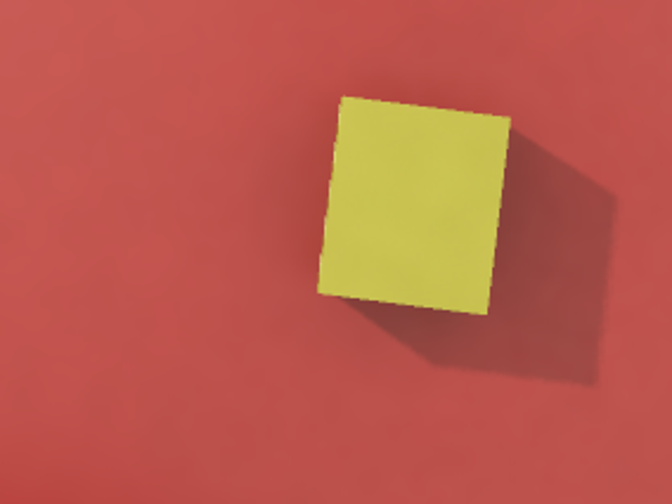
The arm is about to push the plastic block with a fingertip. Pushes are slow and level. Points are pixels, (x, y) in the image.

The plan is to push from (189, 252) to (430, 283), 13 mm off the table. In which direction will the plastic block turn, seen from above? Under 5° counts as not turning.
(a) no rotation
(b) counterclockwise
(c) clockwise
b
